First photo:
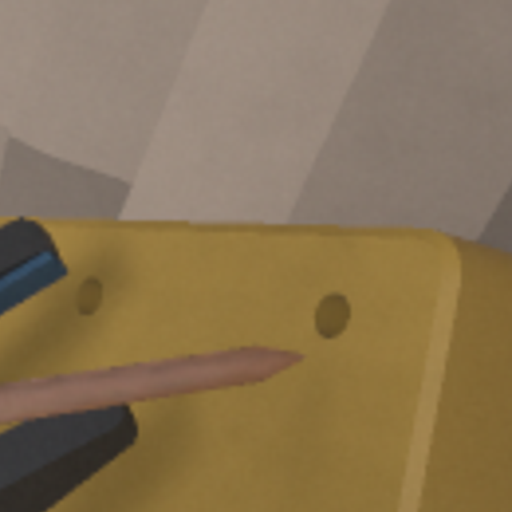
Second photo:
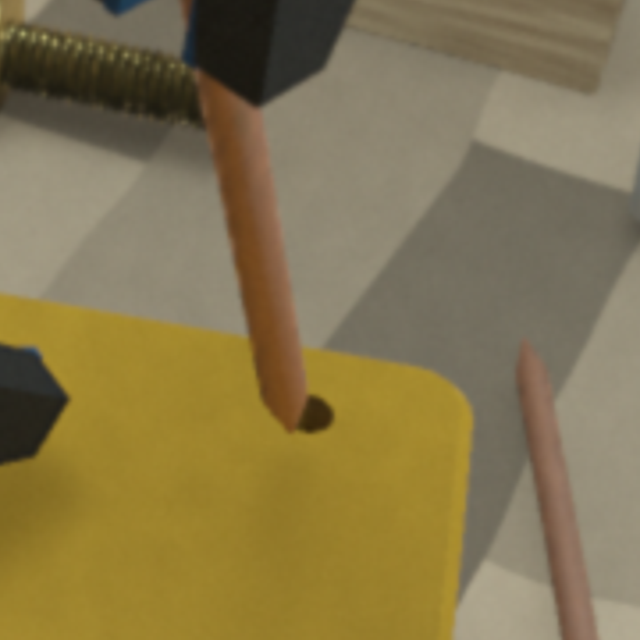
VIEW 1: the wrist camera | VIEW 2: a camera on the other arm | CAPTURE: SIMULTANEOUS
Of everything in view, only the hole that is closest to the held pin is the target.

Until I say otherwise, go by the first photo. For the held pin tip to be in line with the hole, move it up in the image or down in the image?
up
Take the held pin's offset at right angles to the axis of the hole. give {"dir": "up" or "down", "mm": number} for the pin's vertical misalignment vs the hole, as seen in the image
{"dir": "down", "mm": 4}
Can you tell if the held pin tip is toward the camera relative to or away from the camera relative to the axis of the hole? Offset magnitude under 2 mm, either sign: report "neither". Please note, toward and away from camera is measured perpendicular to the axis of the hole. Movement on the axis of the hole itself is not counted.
neither
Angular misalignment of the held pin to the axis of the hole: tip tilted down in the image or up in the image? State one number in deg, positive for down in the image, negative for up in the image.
-17
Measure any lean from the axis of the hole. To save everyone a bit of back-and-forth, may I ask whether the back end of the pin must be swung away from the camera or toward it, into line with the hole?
Toward
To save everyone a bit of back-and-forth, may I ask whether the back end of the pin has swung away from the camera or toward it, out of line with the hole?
Away
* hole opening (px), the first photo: [332, 315]
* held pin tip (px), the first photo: [303, 356]
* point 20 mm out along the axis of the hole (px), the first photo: [170, 276]
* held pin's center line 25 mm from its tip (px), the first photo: [53, 395]
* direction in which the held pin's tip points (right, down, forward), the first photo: [0.90, -0.17, 0.40]
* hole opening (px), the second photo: [306, 413]
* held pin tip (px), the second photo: [291, 431]
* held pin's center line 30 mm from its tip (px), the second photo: [239, 150]
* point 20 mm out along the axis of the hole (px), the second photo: [348, 184]
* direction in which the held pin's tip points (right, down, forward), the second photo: [0.19, 0.52, 0.83]
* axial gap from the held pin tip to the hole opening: 2 mm
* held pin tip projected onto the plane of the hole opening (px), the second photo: [287, 449]
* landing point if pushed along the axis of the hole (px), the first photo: [316, 359]
